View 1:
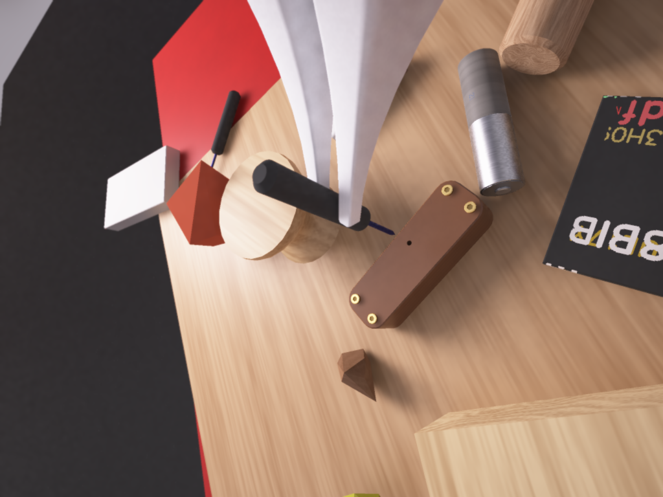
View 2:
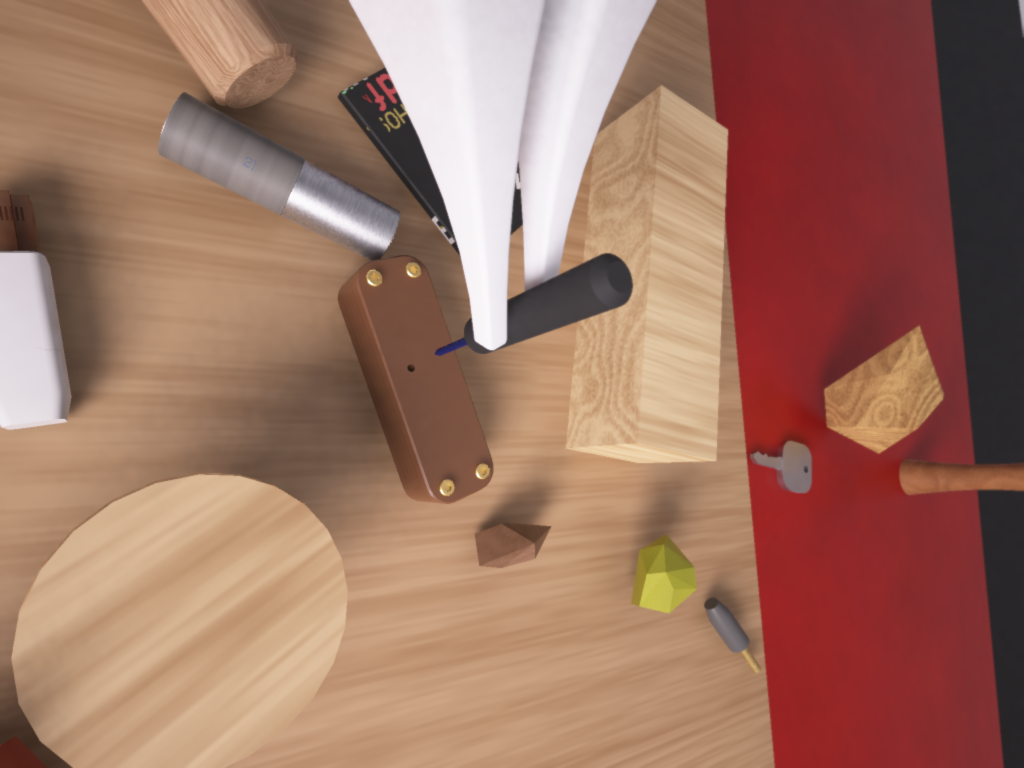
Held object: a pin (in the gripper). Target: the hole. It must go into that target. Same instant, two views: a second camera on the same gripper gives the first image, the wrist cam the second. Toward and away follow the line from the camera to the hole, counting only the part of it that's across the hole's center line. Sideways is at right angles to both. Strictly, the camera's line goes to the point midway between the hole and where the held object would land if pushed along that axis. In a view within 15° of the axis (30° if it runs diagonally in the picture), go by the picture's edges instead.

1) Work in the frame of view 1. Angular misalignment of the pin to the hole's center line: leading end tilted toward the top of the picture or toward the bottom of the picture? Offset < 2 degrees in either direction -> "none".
none

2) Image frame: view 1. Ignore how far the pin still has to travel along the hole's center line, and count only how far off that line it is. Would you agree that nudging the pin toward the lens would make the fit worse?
Yes

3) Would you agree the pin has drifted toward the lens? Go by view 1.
Yes

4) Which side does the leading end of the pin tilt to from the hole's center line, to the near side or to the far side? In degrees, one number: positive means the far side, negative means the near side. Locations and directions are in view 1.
-2
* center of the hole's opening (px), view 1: [409, 243]
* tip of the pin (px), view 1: [394, 234]
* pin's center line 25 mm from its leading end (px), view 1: [363, 220]
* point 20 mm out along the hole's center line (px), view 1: [389, 234]
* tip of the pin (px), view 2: [434, 354]
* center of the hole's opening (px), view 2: [411, 368]
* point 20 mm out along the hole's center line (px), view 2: [439, 356]
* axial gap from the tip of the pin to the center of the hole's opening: 17.3 mm
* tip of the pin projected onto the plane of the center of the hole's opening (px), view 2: [410, 364]
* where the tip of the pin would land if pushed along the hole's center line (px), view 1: [411, 241]
